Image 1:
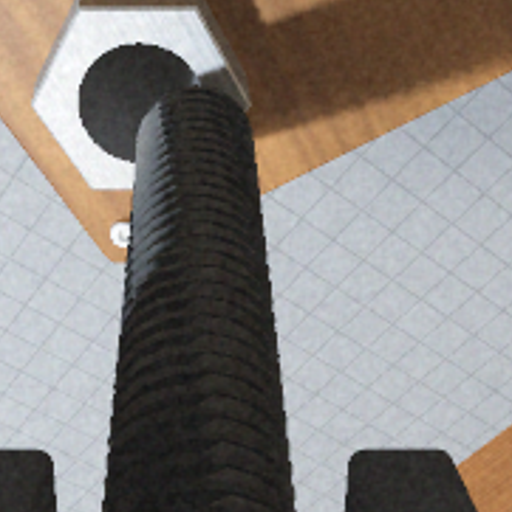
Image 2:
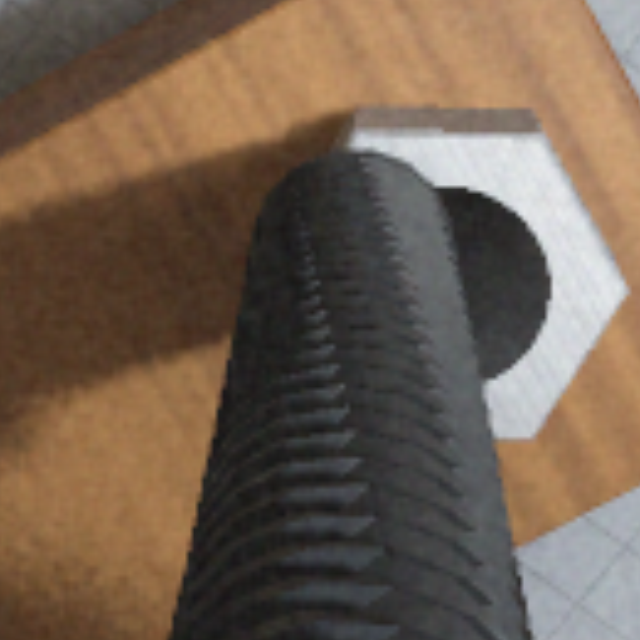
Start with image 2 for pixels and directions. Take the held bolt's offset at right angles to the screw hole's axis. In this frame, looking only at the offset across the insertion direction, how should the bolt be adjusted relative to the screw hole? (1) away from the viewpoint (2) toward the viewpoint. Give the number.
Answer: 1
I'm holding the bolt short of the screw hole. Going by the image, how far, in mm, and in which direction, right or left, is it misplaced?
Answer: 7.1 mm, left
